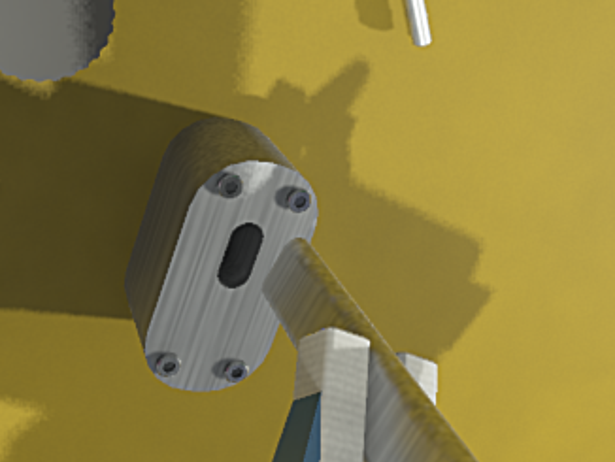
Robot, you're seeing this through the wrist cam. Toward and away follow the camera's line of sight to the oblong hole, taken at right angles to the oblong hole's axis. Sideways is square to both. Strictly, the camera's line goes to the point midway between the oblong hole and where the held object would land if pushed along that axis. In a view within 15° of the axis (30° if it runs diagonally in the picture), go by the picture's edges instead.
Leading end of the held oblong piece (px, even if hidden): [285, 267]
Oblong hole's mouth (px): [240, 255]
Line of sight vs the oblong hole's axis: 32°
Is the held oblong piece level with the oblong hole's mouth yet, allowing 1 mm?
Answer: No
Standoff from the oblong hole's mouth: 12 mm
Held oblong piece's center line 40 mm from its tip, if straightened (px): [383, 411]
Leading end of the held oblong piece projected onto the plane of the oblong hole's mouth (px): [265, 237]
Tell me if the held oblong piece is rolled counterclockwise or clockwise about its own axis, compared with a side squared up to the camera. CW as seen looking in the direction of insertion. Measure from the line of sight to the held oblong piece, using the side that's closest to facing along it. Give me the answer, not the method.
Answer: Counterclockwise
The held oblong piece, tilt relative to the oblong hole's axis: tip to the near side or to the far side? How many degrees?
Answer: 0°
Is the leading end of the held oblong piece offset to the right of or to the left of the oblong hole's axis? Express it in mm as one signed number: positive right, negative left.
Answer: +6
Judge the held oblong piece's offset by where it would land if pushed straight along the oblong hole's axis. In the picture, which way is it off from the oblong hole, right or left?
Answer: right
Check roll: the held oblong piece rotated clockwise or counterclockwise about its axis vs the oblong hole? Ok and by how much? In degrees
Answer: Clockwise, 11°
